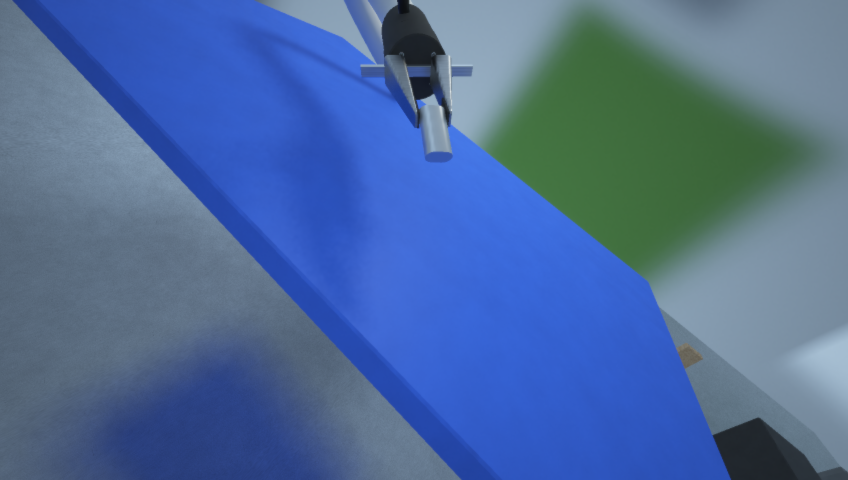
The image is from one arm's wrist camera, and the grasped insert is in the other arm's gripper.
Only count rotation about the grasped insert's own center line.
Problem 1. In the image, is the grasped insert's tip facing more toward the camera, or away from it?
toward

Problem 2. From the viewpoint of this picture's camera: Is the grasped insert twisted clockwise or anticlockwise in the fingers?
clockwise

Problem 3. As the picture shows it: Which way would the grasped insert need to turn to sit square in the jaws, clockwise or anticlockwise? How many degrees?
9° anticlockwise
